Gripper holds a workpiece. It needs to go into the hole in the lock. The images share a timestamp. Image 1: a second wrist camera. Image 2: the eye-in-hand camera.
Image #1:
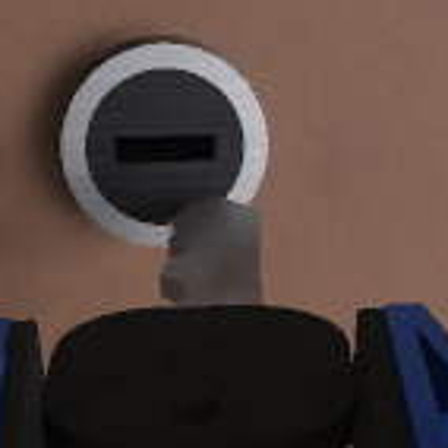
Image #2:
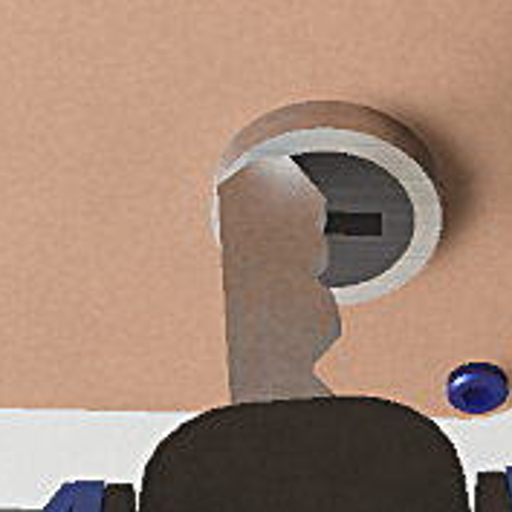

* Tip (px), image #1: (212, 209)
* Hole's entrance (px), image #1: (165, 148)
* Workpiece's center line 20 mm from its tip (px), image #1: (206, 291)
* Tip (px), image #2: (272, 167)
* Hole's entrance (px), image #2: (326, 222)
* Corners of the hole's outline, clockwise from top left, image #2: (269, 210), (382, 212), (381, 235), (270, 233)
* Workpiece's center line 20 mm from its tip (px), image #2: (288, 346)
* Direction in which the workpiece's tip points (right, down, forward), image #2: [-0.08, -0.82, 0.56]
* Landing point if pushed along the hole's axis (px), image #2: (272, 164)
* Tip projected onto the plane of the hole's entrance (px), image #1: (212, 208)
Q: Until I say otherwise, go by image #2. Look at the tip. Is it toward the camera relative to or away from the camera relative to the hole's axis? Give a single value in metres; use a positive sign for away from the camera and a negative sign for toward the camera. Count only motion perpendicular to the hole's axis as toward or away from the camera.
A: -0.0058
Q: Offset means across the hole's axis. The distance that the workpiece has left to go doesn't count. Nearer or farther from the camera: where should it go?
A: farther
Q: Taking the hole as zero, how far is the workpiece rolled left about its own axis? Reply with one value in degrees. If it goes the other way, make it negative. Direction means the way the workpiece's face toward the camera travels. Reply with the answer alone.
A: 1.4
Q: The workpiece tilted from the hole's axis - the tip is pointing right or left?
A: Left
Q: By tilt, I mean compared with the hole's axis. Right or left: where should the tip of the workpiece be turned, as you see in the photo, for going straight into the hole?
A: right
